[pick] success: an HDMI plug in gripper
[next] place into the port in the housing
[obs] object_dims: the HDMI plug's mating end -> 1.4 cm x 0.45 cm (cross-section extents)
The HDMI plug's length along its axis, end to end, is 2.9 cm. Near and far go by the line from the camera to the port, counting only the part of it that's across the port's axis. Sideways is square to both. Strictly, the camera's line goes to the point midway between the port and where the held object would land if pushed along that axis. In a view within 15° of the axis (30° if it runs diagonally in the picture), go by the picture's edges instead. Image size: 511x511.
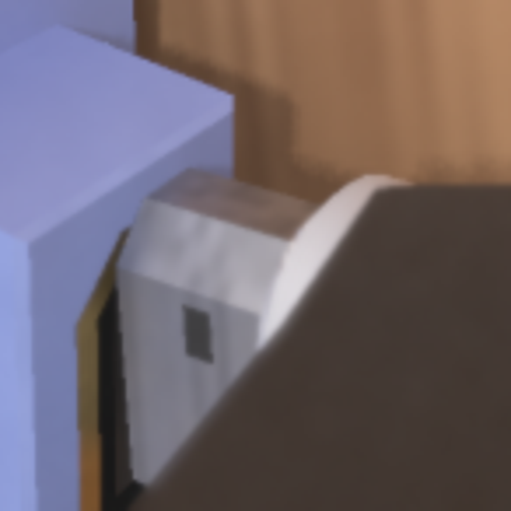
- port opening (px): (140, 386)
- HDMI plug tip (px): (158, 342)
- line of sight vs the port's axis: 57.4°

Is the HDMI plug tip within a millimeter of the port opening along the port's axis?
yes
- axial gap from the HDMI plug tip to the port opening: 0.9 mm
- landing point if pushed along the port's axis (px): (142, 334)

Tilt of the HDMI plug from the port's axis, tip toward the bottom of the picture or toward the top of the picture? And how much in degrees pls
5.3° down

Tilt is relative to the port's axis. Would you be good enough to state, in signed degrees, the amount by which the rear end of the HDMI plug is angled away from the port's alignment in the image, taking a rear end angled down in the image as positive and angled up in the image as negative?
-5.3°

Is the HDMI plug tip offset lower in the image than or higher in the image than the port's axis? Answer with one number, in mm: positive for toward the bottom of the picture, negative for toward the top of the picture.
-1.8

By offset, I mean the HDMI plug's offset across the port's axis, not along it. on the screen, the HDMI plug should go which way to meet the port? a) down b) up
a

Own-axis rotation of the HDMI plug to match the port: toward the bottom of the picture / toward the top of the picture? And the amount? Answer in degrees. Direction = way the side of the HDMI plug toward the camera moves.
1.2° down

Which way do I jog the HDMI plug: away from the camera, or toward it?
away

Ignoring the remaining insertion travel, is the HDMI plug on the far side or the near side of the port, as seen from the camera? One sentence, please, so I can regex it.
It is on the near side.
